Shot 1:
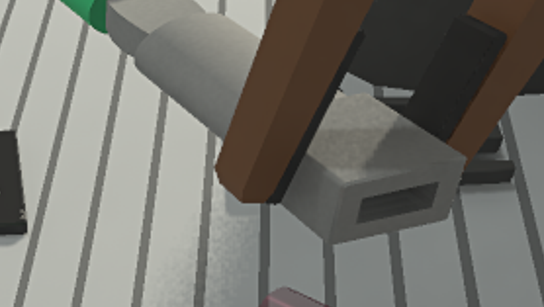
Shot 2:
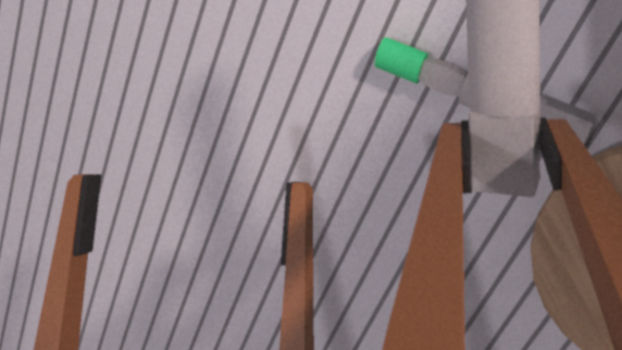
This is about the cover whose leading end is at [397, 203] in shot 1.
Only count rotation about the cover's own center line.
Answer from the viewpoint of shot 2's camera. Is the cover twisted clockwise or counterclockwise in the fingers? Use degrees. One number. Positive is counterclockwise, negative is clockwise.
-16

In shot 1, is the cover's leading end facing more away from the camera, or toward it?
Toward
